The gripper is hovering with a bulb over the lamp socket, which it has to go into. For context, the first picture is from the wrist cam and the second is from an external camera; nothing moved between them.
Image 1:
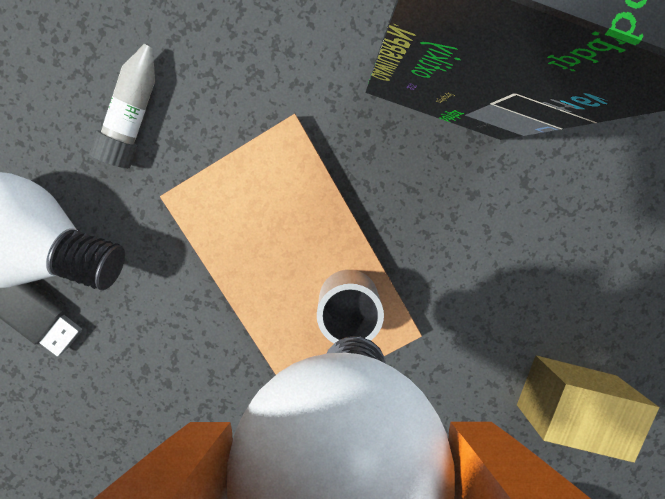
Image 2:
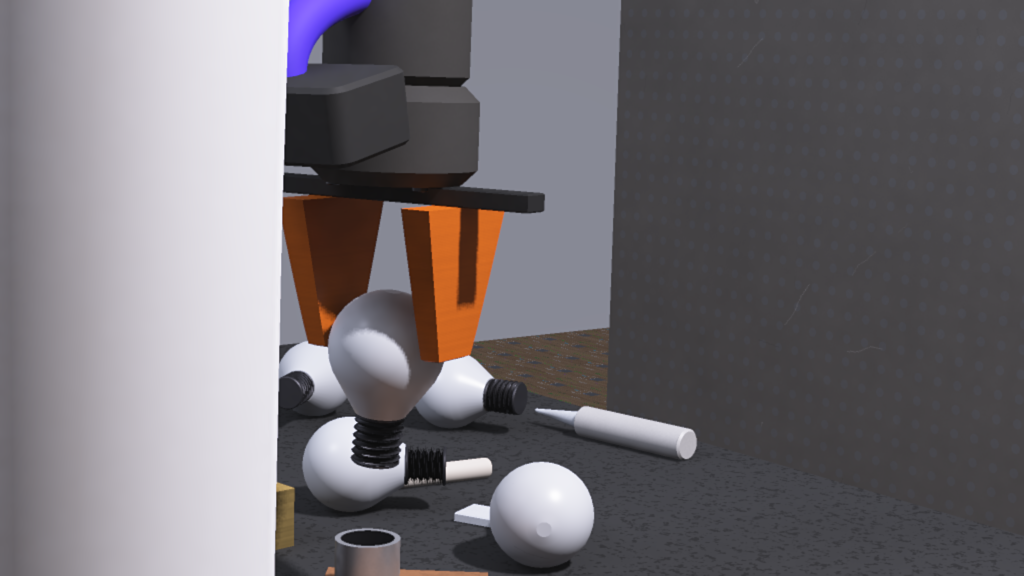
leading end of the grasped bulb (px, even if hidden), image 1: (355, 364)
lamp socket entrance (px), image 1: (350, 316)
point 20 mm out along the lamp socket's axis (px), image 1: (352, 341)
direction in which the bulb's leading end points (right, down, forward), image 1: [0.12, -0.19, 0.98]
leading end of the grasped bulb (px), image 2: (375, 461)
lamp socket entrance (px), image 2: (367, 537)
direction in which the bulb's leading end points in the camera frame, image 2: [-0.12, 0.97, 0.20]
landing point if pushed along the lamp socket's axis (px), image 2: (373, 534)
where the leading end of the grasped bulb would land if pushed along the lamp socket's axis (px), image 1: (352, 328)
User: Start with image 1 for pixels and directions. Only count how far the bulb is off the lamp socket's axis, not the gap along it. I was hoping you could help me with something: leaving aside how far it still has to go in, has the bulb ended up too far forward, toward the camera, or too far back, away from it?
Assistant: back
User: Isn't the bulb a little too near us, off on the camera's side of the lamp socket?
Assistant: No
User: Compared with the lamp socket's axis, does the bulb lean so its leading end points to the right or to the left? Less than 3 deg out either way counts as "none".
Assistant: right
